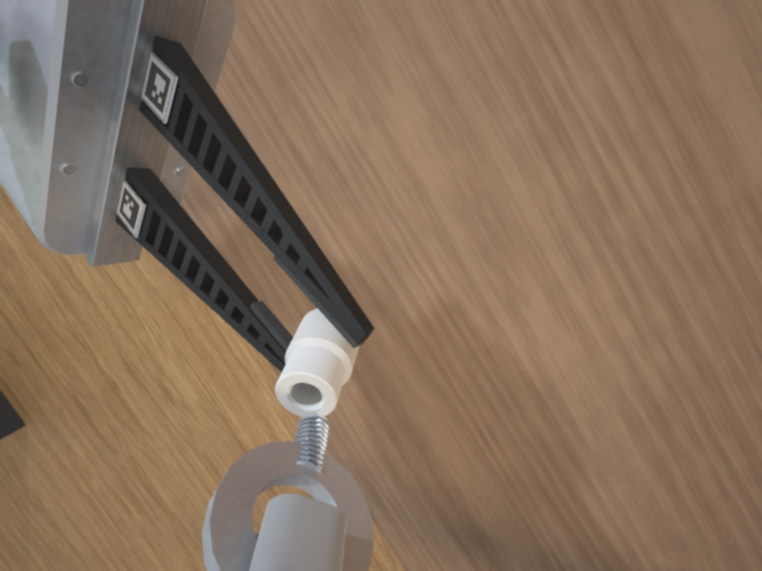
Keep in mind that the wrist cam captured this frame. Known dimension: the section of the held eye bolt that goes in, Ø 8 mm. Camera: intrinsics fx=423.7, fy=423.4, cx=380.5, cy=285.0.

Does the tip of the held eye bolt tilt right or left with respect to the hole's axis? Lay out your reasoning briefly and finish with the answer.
Tip at (314, 423)
10 mm back along its center line: (307, 458)
If it were straight, that would be at (302, 457)
The difference has a component of 4.5 px right
At about 4.38 px/mm, that's 4.5 / 4.38 = 1.0 mm
Its tail end leans asin(1.0 / 10) = 6° that way, so its tip points left
=> Left
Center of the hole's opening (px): (305, 396)
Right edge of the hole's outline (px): (321, 402)
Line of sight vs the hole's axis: 49 deg
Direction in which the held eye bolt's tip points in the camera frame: [0.03, -0.52, 0.86]
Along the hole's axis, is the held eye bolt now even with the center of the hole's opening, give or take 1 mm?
No
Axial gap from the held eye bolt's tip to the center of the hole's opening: 6.4 mm
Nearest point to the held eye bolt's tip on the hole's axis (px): (297, 416)
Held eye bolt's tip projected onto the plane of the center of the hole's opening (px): (321, 404)
